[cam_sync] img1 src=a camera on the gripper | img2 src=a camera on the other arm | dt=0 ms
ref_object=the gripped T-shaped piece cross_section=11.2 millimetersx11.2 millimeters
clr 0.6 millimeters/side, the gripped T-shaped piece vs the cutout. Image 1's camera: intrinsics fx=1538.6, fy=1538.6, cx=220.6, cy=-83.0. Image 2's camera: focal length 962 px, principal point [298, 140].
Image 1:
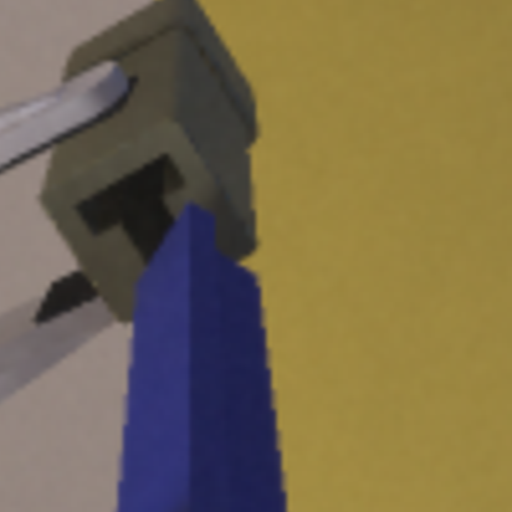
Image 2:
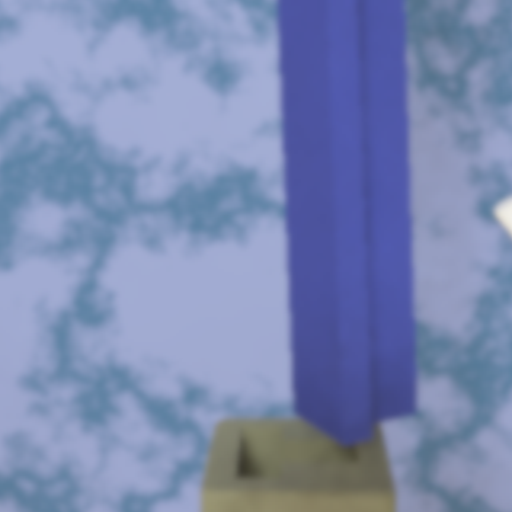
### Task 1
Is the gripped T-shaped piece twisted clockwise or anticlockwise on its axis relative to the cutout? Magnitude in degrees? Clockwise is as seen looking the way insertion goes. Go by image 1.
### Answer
27 deg anticlockwise
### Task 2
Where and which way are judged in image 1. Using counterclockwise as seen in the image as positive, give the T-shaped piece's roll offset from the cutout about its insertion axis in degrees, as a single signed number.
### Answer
27
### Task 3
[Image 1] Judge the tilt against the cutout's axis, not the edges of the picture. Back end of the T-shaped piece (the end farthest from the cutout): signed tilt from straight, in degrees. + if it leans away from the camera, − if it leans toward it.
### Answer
-3°
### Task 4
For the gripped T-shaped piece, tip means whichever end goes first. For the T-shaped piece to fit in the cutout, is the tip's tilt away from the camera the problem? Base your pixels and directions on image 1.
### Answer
Yes
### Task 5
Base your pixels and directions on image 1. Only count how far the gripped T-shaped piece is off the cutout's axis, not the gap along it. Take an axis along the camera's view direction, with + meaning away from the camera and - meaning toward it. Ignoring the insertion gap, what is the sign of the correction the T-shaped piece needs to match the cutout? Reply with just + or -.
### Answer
-
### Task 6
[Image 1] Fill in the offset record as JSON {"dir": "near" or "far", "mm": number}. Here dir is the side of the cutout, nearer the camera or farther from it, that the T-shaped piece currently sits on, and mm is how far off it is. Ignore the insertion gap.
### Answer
{"dir": "far", "mm": 4.0}
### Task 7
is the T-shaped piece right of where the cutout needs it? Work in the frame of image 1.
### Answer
yes
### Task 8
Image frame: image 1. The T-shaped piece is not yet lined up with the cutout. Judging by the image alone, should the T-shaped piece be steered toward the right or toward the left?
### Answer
Toward the left
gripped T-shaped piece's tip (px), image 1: [205, 266]
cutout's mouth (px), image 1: [148, 223]
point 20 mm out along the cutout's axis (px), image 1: [141, 298]
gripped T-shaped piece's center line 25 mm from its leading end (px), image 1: [208, 359]
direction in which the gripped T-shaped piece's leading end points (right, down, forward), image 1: [-0.02, -0.13, 0.99]
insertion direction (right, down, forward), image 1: [-0.01, -0.18, 0.98]
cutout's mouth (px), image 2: [298, 451]
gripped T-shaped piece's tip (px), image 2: [362, 418]
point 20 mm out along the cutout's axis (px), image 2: [298, 262]
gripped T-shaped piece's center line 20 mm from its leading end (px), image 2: [356, 233]
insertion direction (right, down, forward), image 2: [0.00, 1.00, 0.10]
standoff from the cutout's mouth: 2.3 mm
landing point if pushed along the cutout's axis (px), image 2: [362, 438]
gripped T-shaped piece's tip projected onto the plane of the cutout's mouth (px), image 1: [205, 258]
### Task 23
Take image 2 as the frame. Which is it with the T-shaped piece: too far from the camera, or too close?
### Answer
Too far from the camera, 3.6 mm.
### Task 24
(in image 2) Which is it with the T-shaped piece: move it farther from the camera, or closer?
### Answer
Move it closer to the camera, 3.6 mm.
